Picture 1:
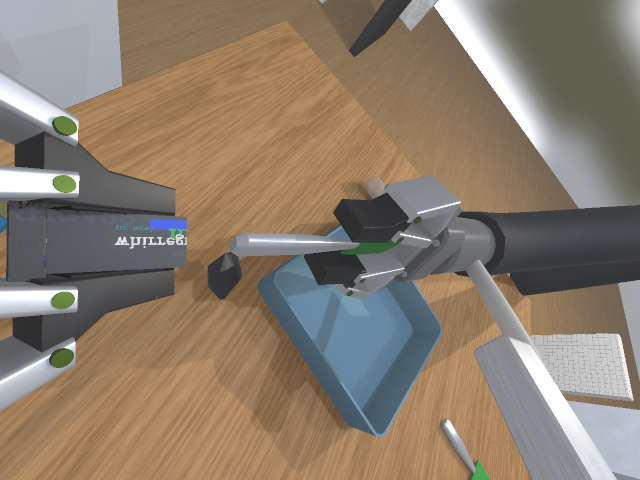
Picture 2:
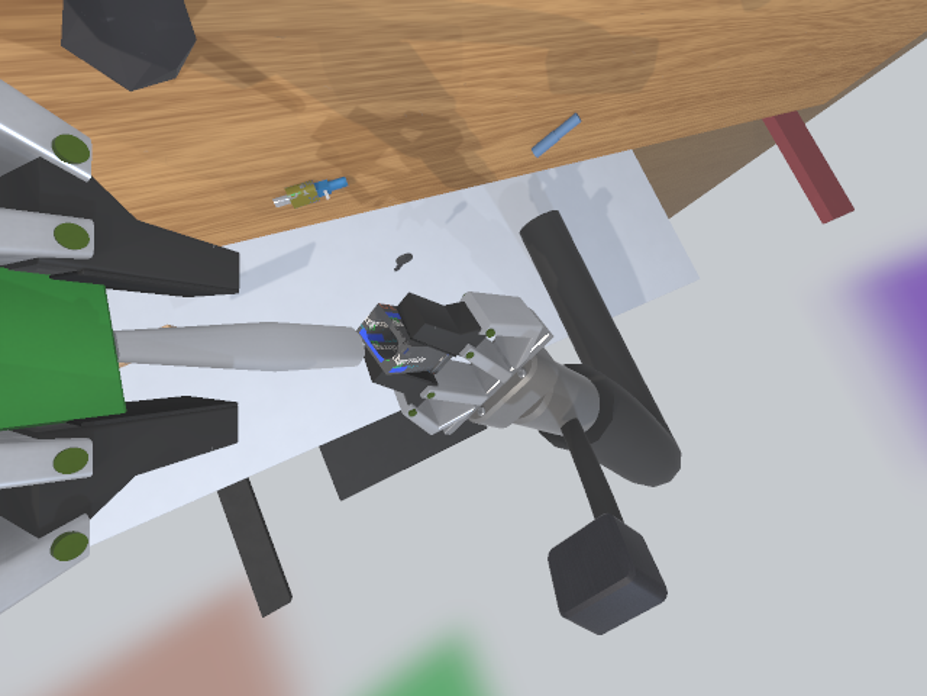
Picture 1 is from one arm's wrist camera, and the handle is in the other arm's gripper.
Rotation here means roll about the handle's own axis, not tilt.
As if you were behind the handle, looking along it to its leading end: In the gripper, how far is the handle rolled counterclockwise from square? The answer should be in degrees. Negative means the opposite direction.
+20
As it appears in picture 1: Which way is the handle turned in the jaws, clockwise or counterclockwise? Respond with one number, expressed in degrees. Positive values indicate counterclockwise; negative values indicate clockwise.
-20
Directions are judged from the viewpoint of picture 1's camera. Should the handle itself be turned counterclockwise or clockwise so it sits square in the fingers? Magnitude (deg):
20° counterclockwise
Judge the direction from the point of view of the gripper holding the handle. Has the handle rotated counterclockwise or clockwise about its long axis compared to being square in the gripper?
Counterclockwise
